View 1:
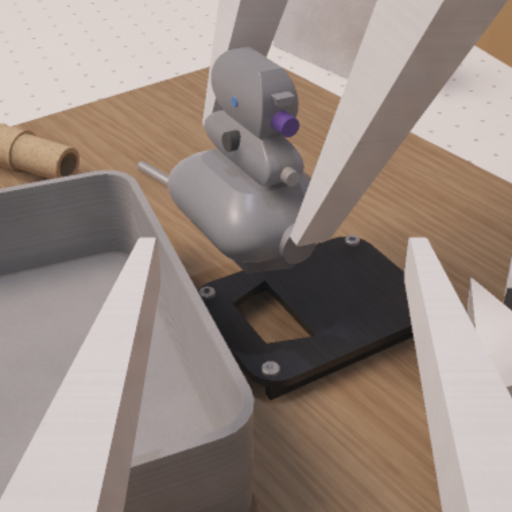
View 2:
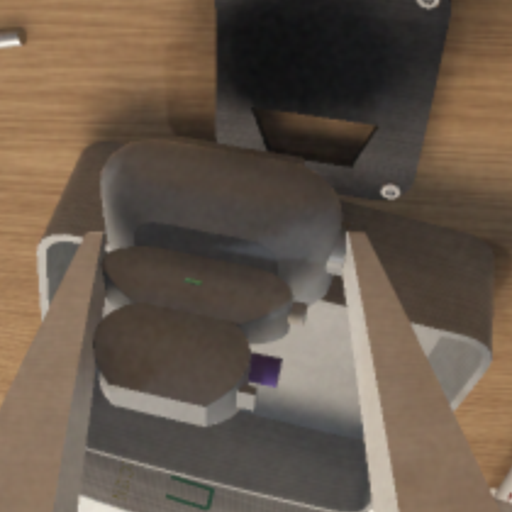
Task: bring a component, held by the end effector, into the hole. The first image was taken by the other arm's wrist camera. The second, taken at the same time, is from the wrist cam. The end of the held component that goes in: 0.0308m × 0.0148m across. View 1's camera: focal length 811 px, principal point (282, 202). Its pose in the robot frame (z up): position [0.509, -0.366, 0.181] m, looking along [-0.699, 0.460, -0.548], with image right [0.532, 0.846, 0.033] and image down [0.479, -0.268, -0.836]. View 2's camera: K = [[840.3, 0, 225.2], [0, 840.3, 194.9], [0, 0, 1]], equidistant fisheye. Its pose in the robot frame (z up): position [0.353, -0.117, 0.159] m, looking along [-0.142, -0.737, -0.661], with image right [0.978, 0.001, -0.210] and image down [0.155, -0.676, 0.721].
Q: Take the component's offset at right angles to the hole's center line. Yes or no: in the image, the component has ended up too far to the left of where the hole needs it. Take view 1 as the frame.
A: Yes
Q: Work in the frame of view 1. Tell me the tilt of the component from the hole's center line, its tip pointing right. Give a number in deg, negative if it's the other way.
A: -1
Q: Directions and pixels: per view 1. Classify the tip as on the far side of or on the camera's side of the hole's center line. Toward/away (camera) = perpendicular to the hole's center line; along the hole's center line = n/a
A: Far side
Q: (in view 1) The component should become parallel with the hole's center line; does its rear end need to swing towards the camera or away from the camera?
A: Towards
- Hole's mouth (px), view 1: (269, 314)
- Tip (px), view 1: (249, 251)
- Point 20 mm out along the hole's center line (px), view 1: (270, 265)
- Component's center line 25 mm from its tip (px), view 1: (250, 184)
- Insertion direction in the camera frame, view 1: [-0.03, 0.84, 0.55]
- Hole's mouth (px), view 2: (312, 139)
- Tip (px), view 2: (239, 168)
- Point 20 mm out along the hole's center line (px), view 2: (300, 198)
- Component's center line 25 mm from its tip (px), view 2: (212, 246)
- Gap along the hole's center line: 15 mm
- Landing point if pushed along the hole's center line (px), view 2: (251, 126)
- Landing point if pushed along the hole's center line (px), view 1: (248, 287)
